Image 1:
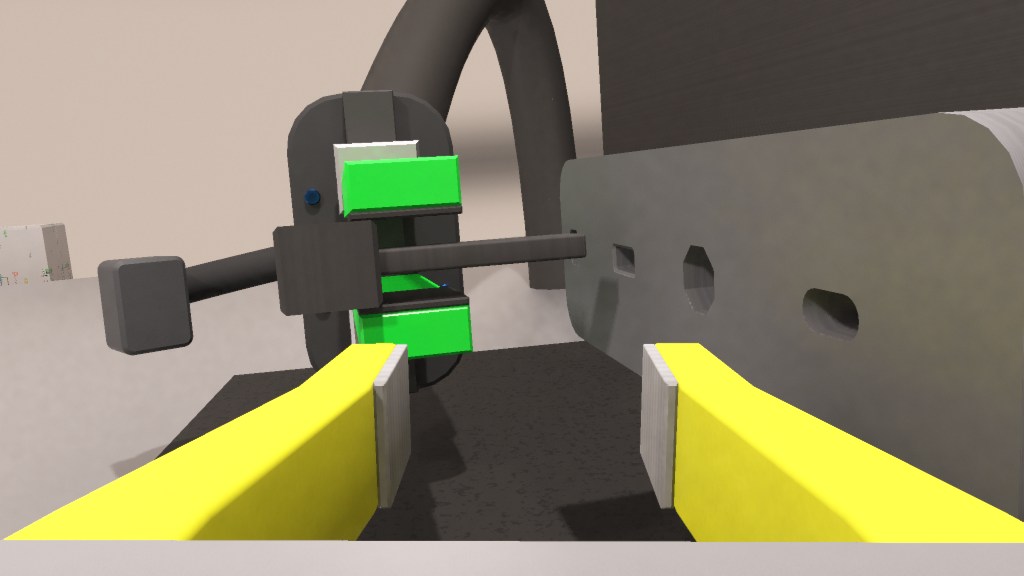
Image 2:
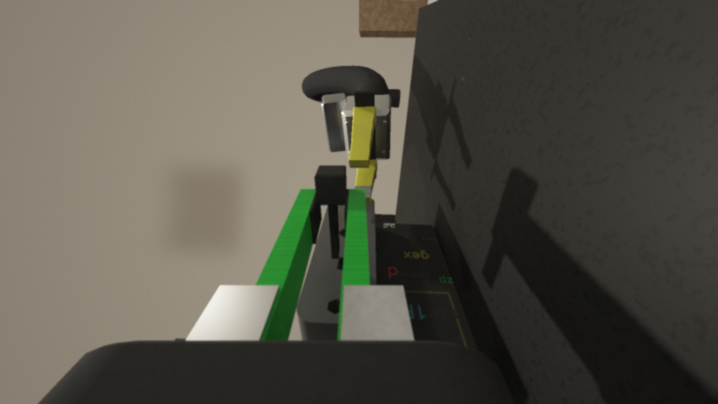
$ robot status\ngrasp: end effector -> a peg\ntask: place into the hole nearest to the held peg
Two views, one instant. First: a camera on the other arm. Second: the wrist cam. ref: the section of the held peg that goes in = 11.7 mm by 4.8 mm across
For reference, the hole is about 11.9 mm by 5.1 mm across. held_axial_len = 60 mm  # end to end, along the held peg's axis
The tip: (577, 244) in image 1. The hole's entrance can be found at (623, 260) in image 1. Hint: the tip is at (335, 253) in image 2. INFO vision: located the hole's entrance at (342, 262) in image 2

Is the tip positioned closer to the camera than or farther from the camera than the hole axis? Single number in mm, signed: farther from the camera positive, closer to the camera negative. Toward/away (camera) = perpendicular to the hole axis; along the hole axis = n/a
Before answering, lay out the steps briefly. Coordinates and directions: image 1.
Image 1: tip at (577, 244), hole at (623, 260)
Image 2: tip at (335, 253), hole at (342, 262)
Let g be the gap along the axis, d the offset away from image 1's camera, and s the offset downward in image 1
s ≈ -4.1 mm
In image 1 it looks 9.1 mm out along the axis: 0.94 g + 0.34 d = 9.1
In image 2 it looks 6.6 mm out along the axis: 0.73 g - 0.69 d - 0.01 s = 6.6
Solving: g = 9.5 mm, d = 0.5 mm
Answer: +0.5
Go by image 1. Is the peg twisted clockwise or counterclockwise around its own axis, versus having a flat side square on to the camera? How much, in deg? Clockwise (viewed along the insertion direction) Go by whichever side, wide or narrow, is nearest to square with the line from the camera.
3° clockwise
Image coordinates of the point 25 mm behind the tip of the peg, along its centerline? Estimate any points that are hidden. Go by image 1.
(460, 254)
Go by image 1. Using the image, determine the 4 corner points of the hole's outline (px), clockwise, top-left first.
(612, 246), (632, 250), (634, 275), (614, 269)
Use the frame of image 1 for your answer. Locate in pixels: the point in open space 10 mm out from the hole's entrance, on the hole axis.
(577, 264)
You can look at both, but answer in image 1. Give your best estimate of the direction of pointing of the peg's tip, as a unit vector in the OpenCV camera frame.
[0.97, -0.09, 0.22]
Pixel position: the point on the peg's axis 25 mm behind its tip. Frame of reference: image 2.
(333, 222)
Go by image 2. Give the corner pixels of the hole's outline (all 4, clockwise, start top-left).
(339, 256), (346, 257), (344, 269), (337, 269)
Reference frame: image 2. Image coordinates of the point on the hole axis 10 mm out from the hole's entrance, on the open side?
(341, 251)
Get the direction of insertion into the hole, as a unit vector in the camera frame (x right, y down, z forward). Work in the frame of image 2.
[-0.01, 0.87, 0.50]
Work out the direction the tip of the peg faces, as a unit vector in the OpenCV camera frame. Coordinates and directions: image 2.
[0.00, 0.88, 0.48]
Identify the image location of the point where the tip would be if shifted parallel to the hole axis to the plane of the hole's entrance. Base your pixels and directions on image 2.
(336, 263)
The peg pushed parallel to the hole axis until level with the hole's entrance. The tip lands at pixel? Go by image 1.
(620, 240)
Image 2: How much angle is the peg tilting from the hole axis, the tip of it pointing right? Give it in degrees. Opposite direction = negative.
+1
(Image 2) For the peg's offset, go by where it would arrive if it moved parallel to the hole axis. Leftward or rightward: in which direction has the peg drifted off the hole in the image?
Leftward
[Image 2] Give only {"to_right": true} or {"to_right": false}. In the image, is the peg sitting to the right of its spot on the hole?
{"to_right": false}
